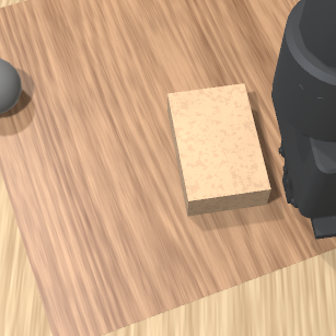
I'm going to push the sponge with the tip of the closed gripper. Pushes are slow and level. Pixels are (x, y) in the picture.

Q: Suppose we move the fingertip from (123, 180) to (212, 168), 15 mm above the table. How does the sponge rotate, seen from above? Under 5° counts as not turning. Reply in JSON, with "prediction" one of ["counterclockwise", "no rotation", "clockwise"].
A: {"prediction": "counterclockwise"}
